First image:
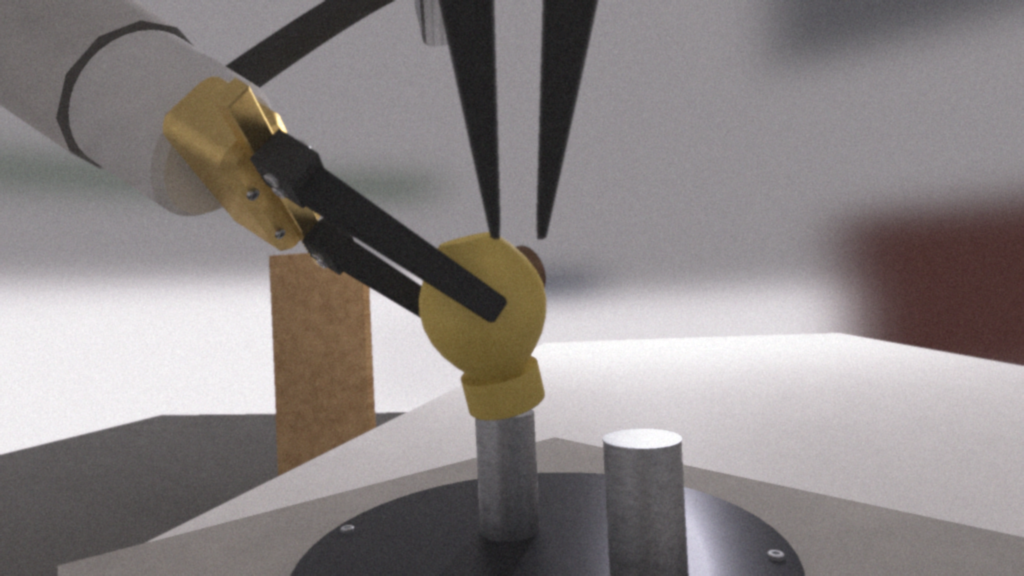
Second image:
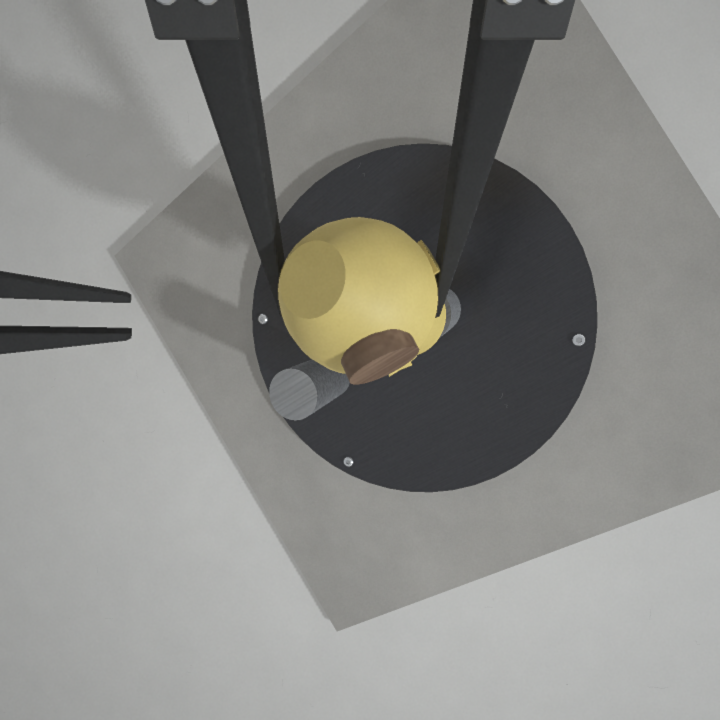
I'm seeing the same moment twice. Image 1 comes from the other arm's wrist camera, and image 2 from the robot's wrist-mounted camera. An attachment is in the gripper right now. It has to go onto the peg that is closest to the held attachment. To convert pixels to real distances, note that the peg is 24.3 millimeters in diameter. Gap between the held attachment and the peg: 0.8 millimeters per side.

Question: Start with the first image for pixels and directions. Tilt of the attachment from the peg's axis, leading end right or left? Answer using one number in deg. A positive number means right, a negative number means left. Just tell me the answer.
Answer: 10
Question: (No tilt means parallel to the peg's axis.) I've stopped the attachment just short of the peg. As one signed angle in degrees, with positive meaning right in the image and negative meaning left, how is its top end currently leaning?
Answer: -10°
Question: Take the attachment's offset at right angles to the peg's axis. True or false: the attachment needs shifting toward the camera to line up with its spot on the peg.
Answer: False
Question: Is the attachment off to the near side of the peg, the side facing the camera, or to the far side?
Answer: near
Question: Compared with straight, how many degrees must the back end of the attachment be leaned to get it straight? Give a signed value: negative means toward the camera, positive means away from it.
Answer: +13°
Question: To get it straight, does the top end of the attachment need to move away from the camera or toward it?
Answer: Away
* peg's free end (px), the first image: (504, 412)
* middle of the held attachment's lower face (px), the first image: (507, 402)
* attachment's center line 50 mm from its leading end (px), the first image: (477, 282)
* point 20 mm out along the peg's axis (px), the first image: (502, 363)
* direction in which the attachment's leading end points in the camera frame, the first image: [0.22, 0.95, 0.21]
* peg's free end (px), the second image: (420, 314)
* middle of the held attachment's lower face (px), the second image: (408, 317)
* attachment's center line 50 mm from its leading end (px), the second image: (344, 292)
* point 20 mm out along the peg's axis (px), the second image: (411, 317)
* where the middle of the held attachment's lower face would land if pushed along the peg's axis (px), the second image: (410, 316)
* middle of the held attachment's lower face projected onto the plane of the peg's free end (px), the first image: (507, 414)
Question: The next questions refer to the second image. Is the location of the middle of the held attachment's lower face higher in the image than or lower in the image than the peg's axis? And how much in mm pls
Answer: lower, 0.9 mm
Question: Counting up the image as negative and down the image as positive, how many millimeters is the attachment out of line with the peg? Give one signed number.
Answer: +0.9 mm
